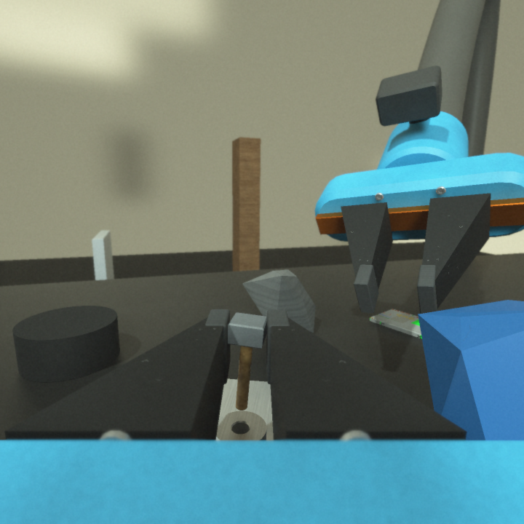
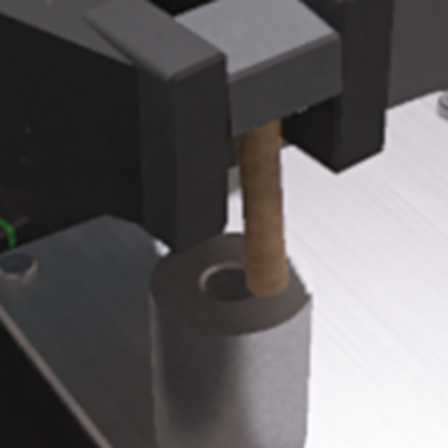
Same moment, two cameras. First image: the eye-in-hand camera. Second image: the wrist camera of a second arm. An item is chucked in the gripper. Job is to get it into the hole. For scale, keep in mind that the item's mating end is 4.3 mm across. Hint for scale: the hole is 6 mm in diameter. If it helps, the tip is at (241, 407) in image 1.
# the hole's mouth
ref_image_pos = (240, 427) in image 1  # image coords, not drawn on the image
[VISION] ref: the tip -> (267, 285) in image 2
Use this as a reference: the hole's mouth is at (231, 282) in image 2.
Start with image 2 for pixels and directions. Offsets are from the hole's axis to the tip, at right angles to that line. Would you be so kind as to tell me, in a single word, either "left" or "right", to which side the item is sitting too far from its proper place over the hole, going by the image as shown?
right
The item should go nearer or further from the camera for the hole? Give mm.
Further, 5 mm.
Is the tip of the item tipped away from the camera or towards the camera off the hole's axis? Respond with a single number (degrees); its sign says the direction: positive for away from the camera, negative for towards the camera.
3
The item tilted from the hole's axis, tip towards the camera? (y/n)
No
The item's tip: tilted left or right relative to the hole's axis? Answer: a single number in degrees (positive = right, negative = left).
3
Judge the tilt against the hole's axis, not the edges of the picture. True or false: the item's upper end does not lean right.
true
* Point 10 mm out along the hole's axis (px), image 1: (240, 401)
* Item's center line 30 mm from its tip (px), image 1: (248, 329)
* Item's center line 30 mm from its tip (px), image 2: (253, 56)
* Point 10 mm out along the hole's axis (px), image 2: (230, 209)
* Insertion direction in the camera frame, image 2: [0.10, 0.74, 0.66]
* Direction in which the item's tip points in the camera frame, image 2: [0.16, 0.71, 0.69]
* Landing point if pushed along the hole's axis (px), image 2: (266, 309)
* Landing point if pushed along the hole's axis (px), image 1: (241, 415)
